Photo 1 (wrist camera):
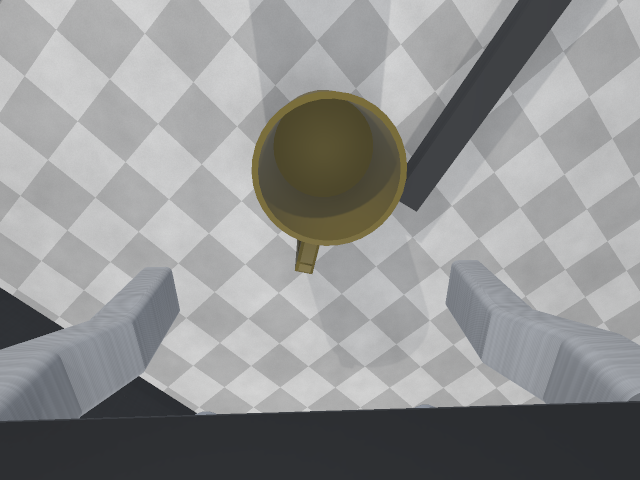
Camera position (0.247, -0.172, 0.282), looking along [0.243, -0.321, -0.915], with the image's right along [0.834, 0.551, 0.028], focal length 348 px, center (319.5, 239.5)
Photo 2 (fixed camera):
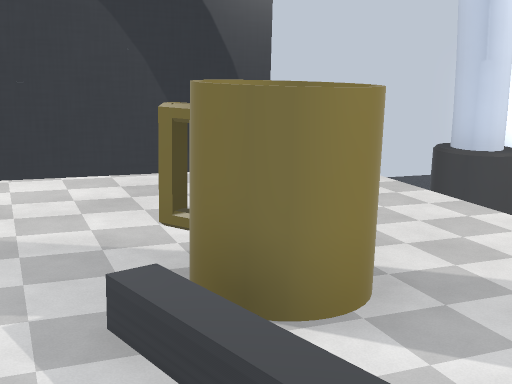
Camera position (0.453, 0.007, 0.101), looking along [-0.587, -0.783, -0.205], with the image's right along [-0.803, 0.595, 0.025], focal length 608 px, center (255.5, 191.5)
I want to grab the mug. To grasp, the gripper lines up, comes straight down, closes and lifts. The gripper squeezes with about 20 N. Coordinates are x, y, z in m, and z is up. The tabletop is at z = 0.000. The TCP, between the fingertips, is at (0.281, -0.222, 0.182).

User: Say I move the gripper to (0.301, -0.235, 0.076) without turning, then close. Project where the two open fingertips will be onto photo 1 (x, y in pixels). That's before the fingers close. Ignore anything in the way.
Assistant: (255, 230) and (398, 227)

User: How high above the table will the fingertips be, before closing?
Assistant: 0.076 m

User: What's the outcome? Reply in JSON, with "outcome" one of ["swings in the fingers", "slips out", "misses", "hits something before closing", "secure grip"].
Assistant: {"outcome": "secure grip"}
